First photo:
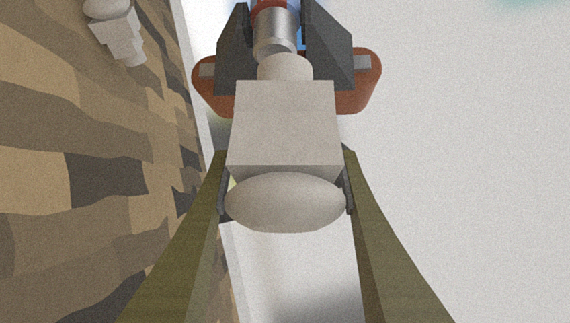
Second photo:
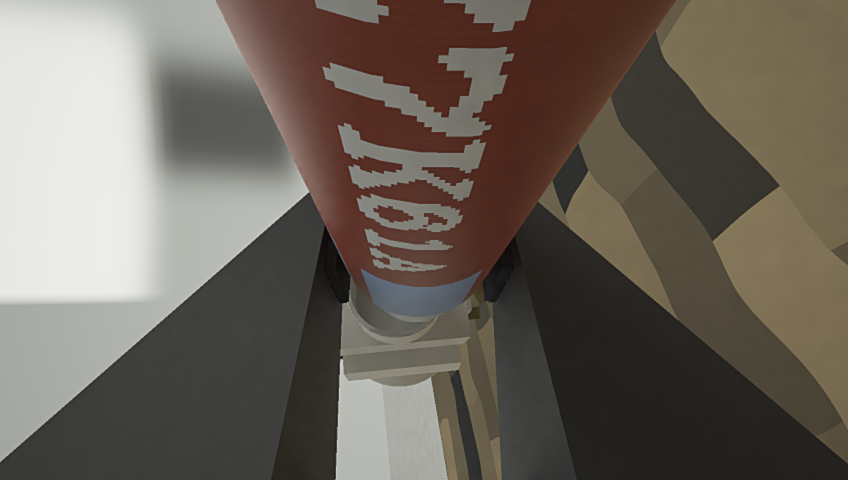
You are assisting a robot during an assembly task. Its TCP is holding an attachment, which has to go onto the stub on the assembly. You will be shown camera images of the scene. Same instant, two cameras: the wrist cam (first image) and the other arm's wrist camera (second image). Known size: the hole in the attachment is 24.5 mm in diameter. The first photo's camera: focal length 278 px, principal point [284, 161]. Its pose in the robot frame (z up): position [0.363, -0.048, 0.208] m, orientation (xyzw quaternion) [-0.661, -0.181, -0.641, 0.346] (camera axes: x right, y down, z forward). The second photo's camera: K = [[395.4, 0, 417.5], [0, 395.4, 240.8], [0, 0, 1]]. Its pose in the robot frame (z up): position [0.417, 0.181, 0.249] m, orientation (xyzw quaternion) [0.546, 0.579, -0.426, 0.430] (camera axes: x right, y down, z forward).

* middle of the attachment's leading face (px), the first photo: [285, 71]
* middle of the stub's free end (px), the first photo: [275, 57]
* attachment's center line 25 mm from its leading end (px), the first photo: [285, 116]
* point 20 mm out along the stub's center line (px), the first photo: [274, 90]
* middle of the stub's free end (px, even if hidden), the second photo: [415, 277]
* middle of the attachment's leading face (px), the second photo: [395, 285]
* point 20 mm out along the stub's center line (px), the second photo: [414, 295]
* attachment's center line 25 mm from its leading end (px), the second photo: [397, 304]
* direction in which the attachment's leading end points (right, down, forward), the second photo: [0.03, -0.35, -0.93]
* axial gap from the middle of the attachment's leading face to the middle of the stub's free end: 9.4 mm
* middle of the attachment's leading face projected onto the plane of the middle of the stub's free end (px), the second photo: [394, 276]
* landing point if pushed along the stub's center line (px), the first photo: [285, 56]
